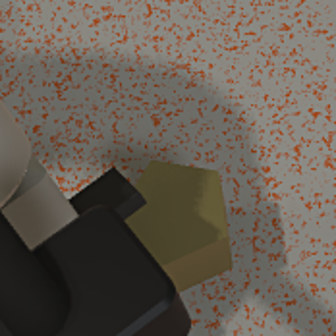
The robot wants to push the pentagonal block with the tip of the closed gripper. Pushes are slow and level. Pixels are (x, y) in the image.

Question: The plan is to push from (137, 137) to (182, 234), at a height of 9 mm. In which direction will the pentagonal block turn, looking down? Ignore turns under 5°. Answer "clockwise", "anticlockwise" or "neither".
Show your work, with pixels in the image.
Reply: In the image, it goes mostly down.
The center of mass is at (180, 227). Projected to the push's height, it's at (183, 235).
The push's line passes through the center of mass.
Pushing down, through the center of mass, slides it with almost no turn.
Answer: neither
